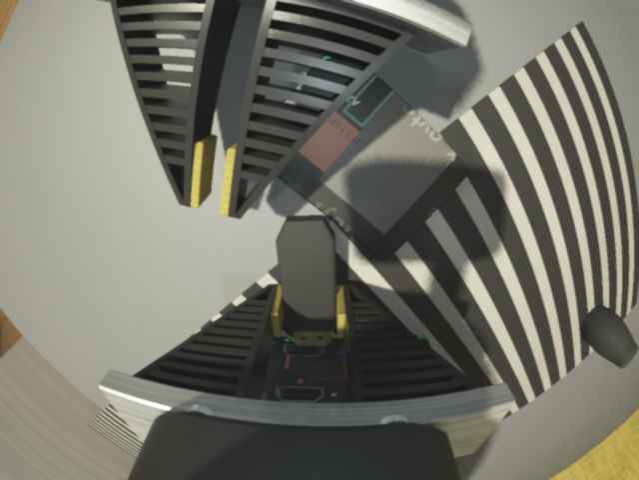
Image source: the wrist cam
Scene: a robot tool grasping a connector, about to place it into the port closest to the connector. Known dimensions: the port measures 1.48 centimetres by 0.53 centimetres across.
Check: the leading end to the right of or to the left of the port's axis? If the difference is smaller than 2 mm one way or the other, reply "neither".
right

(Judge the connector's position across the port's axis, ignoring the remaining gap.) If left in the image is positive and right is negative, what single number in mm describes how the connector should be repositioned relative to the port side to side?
+4 mm

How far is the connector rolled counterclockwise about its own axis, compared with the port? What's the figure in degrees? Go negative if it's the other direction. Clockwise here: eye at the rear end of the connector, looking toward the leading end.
0.0

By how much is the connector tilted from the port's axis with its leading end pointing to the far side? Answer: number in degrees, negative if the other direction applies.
0.9

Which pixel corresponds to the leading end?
(312, 341)

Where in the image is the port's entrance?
(303, 350)

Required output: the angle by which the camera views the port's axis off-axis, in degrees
44.6°

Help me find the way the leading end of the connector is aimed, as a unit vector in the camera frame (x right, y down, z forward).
[0.03, 0.91, 0.40]

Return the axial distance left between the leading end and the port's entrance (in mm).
4 mm

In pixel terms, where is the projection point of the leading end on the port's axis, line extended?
(302, 342)

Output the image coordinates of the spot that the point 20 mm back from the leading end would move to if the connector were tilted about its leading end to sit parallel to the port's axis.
(311, 299)

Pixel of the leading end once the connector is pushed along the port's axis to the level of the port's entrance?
(312, 349)

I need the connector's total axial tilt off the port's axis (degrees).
2.2°
